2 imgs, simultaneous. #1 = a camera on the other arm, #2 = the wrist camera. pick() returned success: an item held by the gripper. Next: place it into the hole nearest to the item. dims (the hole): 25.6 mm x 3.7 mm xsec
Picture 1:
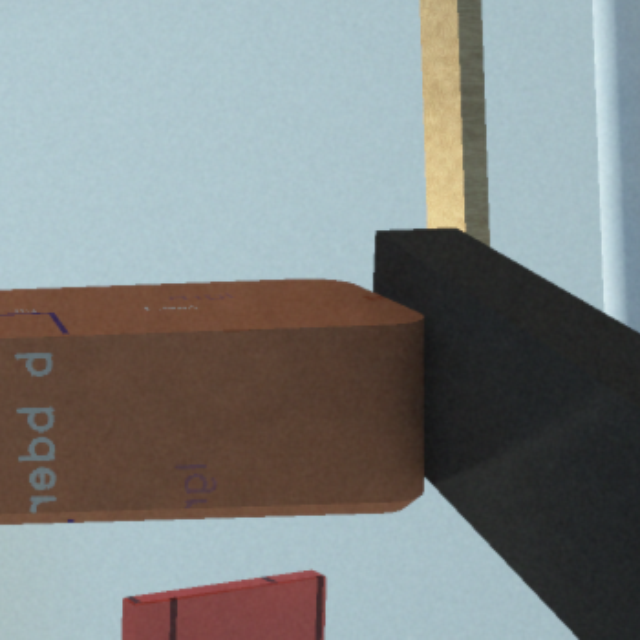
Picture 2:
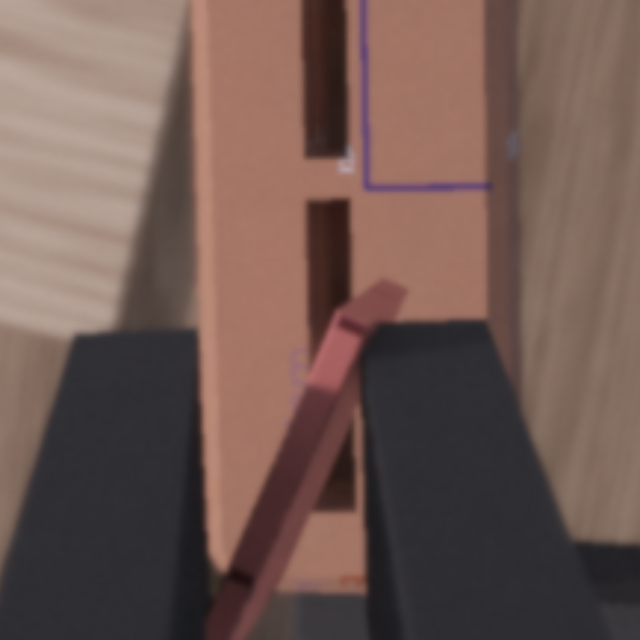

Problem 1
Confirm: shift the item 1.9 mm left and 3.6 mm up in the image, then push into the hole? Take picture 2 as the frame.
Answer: Not yet. Swing the item's tail end 2 degrees left and 3 degrees down in the image, pivoting on its leading end. Roll it 24 degrees counterclockwise, as seen from its tail end. Then make that move, and guide it straight in.

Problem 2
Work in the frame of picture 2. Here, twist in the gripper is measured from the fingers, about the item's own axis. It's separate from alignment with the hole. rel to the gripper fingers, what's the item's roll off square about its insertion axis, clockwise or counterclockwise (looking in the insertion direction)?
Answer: clockwise
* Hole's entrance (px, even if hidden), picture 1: (184, 475)
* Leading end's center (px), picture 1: (227, 585)
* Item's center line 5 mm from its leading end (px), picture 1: (225, 633)
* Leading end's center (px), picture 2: (332, 428)
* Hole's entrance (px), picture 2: (331, 357)
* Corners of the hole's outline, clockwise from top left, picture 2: (304, 198), (351, 198), (357, 513), (311, 512)
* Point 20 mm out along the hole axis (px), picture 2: (288, 401)
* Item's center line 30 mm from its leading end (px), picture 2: (279, 493)
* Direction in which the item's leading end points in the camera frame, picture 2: [0.20, -0.05, 0.98]
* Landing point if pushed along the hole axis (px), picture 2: (353, 402)
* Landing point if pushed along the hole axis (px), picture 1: (225, 480)

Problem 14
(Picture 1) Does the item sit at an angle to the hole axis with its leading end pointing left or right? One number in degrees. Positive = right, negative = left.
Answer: 3
